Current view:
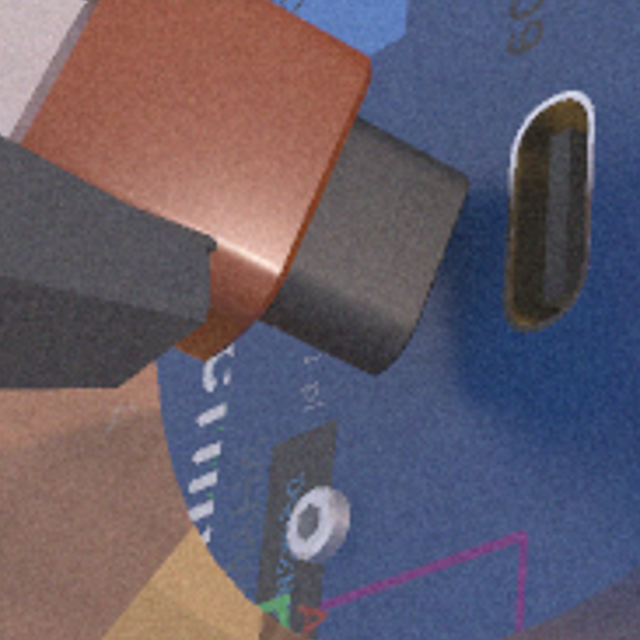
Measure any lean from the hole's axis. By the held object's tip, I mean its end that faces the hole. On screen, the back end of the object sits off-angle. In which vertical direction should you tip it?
Down

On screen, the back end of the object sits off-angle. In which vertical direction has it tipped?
Up

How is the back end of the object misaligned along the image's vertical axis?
Tilted up

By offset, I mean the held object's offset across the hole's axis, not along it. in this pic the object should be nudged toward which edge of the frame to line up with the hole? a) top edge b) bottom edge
a

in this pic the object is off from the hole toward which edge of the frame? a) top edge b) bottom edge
b

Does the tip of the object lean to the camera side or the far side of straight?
It leans to the camera side, by 20°.

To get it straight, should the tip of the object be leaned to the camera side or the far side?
Lean it 20° to the far side.

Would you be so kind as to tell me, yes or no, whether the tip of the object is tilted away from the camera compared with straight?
No

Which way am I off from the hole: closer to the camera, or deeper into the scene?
Deeper into the scene.

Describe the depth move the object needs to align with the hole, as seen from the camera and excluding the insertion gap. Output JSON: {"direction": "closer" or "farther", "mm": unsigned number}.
{"direction": "closer", "mm": 7}

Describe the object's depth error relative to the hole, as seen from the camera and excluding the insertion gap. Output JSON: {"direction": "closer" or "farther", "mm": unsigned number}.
{"direction": "farther", "mm": 7}
